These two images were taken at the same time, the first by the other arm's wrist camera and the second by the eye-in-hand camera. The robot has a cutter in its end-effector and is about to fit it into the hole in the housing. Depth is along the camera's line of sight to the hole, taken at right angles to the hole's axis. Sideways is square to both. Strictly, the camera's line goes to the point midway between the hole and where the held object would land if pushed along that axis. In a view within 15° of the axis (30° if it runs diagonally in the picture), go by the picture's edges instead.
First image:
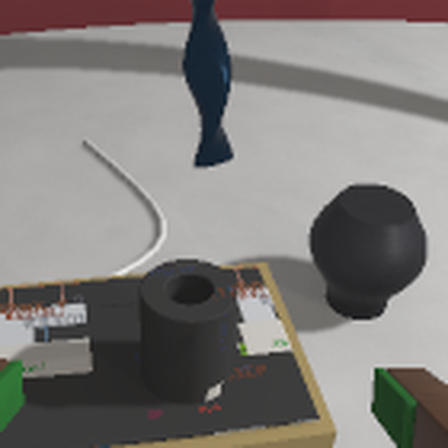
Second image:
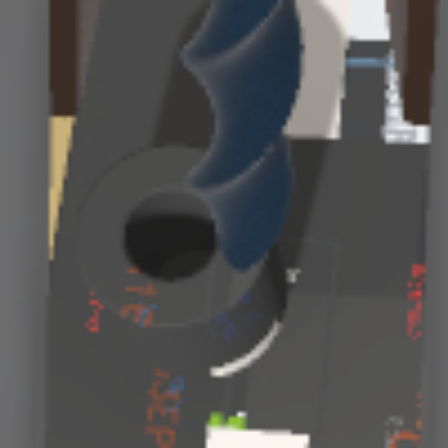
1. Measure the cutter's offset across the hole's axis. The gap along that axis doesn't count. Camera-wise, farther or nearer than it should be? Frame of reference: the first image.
Farther
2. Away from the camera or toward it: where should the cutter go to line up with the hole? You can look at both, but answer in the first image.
Toward it
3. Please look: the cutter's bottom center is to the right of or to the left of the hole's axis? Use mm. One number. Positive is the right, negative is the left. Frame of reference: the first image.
4.7
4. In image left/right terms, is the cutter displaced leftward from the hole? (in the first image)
No
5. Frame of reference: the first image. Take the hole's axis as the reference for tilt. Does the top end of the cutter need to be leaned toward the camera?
Yes
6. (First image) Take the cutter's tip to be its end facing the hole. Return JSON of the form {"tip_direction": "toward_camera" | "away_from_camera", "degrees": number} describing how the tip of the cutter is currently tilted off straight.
{"tip_direction": "toward_camera", "degrees": 4}
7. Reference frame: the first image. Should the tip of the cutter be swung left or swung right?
It should be swung left.
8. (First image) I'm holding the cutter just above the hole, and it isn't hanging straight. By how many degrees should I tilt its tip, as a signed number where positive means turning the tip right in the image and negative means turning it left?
-6°
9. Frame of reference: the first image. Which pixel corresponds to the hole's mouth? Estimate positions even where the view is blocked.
(189, 288)
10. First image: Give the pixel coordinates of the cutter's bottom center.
(213, 161)
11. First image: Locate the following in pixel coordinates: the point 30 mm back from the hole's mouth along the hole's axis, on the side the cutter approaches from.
(193, 191)
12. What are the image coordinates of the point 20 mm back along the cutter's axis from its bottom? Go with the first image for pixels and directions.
(208, 87)
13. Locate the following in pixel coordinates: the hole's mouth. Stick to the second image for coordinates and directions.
(171, 233)
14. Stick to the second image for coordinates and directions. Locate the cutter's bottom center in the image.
(237, 226)
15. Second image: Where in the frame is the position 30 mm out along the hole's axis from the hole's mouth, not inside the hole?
(138, 158)
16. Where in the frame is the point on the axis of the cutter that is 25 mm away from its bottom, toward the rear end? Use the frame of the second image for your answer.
(240, 135)
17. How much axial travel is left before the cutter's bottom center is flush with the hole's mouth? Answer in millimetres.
30.5 mm
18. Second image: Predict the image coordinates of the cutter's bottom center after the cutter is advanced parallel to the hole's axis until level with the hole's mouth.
(260, 295)
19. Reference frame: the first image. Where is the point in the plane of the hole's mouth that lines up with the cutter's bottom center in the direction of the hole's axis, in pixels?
(207, 256)
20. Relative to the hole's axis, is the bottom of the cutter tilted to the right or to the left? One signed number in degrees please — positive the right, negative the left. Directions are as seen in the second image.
-7
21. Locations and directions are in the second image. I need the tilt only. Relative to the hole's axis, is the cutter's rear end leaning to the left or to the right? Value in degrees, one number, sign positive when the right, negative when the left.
7
